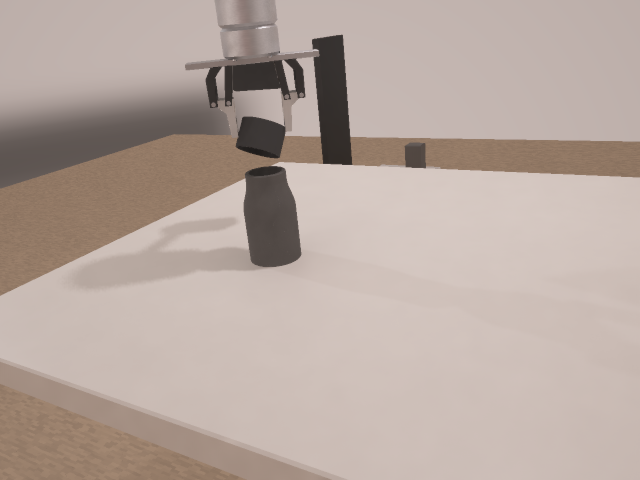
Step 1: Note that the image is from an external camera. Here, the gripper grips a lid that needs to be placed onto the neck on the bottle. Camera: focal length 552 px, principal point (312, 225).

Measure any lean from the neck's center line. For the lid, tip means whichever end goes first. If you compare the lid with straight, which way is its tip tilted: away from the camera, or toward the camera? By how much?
Toward the camera, 21 degrees
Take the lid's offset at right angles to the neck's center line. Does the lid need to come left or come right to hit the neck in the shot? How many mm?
Right, 5.1 mm
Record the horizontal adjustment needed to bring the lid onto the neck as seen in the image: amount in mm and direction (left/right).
5.1 mm right
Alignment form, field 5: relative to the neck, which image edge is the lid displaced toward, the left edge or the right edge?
Left edge
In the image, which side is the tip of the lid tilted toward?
Left
